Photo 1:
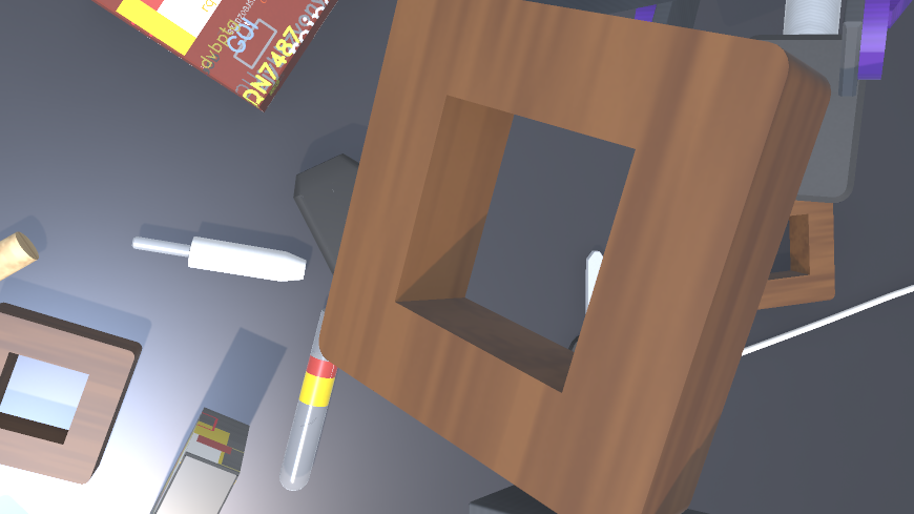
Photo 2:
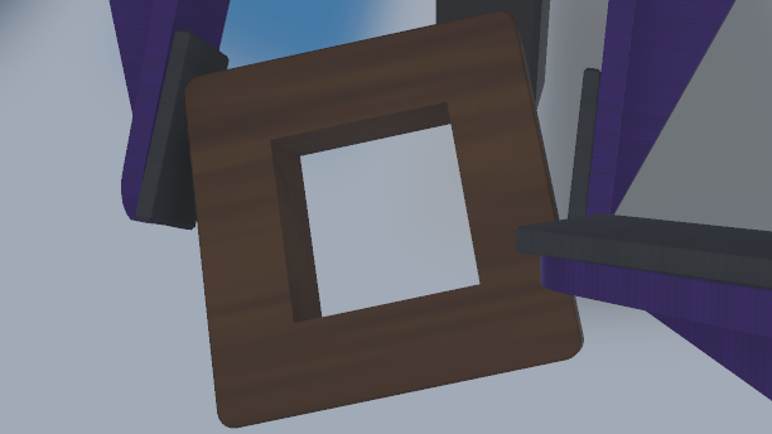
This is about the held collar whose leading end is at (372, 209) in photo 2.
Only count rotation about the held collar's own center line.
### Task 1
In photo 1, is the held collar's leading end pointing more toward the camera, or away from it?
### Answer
away
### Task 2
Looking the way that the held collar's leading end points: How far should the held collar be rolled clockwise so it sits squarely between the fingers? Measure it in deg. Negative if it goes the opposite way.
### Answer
-18
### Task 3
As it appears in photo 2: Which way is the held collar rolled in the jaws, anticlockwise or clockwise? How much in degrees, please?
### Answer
18° anticlockwise
